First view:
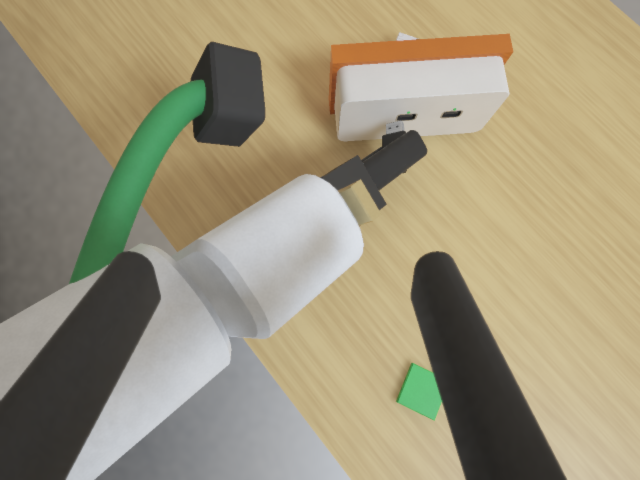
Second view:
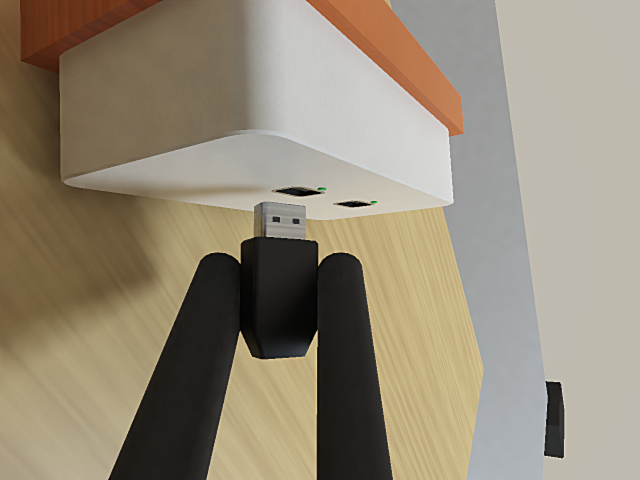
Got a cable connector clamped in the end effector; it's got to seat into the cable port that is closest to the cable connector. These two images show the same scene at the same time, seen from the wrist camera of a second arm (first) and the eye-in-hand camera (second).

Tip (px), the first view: [394, 124]
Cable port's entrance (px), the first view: [406, 117]
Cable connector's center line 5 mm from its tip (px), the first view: [395, 131]
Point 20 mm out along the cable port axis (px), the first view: [410, 146]
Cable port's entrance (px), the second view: [299, 191]
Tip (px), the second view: [280, 205]
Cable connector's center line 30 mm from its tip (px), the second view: [278, 345]
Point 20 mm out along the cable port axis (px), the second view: [303, 277]
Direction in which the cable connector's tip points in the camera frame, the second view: [0.00, -0.99, 0.13]
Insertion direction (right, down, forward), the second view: [-0.05, -1.00, 0.07]
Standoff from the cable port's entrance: 4.1 mm
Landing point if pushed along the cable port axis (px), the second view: [279, 187]
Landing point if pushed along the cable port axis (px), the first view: [394, 118]
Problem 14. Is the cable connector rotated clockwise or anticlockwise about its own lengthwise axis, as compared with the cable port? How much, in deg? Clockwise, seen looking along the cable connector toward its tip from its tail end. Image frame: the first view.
Anticlockwise, 29 degrees
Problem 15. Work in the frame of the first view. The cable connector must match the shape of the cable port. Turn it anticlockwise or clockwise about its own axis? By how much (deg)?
Clockwise, 29 degrees
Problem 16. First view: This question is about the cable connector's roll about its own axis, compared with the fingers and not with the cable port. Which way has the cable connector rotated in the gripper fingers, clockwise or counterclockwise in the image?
Clockwise
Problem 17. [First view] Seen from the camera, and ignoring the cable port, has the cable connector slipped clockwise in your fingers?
Yes
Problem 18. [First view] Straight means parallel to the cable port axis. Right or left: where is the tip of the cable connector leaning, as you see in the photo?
right
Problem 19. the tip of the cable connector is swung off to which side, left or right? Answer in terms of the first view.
right
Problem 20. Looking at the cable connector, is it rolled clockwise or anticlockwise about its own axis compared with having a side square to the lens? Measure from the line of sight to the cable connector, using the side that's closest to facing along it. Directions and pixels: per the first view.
Anticlockwise
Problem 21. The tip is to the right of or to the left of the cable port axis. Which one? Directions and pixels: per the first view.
Left
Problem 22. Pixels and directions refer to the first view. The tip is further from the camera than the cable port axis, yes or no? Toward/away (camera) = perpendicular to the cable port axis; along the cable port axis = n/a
No
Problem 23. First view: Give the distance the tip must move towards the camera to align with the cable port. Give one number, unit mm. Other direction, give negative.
-2.0
